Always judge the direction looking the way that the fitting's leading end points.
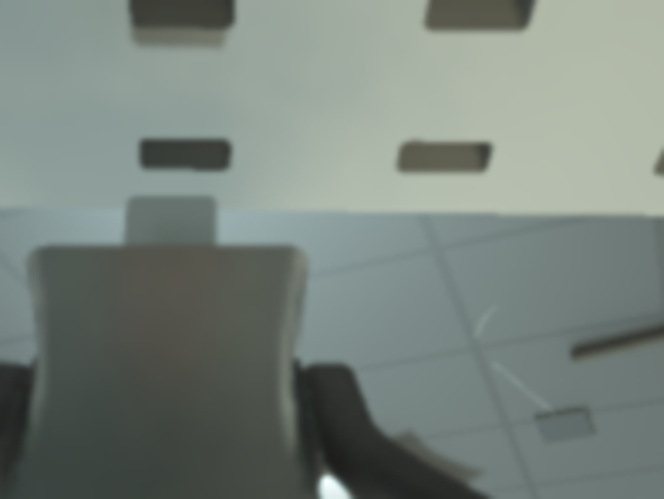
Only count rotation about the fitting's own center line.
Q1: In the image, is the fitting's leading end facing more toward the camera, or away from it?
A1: away
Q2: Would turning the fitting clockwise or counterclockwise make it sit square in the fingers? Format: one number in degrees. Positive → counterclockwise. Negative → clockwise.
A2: 0
